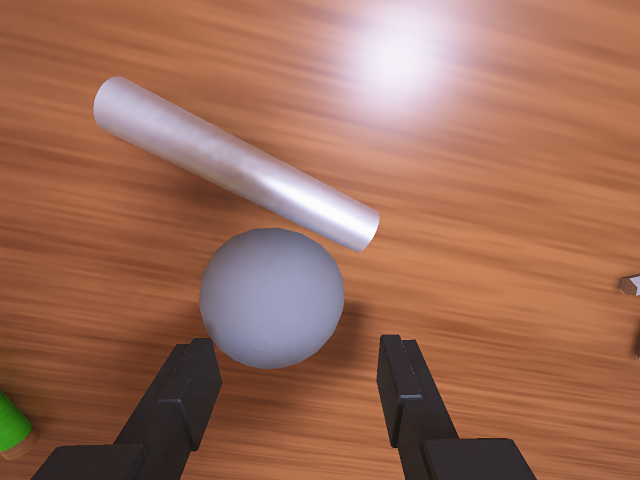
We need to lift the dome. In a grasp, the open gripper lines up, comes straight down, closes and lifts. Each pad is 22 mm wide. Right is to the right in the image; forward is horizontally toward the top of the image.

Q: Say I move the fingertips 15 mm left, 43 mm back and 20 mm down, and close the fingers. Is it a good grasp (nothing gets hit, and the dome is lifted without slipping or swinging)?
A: No.

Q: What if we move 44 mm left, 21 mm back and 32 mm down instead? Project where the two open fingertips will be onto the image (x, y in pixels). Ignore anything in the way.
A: (160, 341) and (278, 339)

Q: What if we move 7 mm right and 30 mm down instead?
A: (253, 311) and (380, 309)

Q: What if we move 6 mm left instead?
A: (201, 361) and (361, 358)

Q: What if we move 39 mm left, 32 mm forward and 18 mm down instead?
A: (122, 267) and (278, 263)

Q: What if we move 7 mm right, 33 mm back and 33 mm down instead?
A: (259, 356) and (372, 354)

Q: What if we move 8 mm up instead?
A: (210, 379) and (382, 376)
